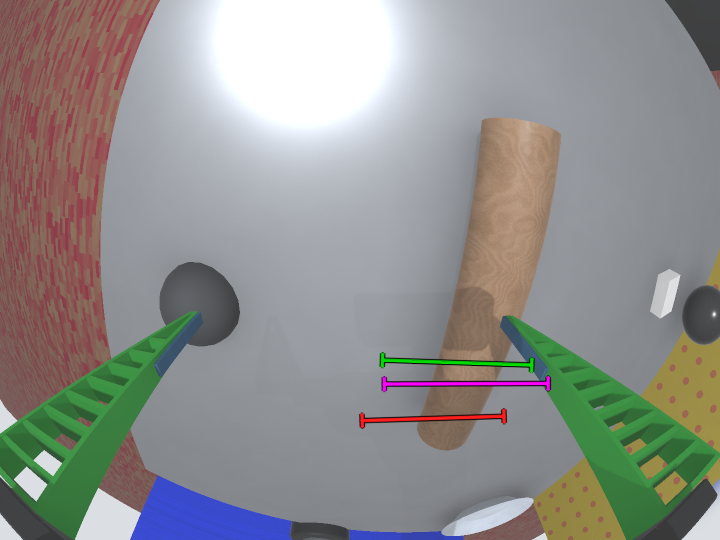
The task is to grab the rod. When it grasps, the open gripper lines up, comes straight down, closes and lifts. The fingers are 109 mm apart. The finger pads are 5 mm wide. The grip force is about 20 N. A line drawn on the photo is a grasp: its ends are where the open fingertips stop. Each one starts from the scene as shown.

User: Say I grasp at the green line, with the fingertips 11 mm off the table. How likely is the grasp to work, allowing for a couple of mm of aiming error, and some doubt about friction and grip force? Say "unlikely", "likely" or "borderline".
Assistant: likely

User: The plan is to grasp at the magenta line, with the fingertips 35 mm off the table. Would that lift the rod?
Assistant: No.
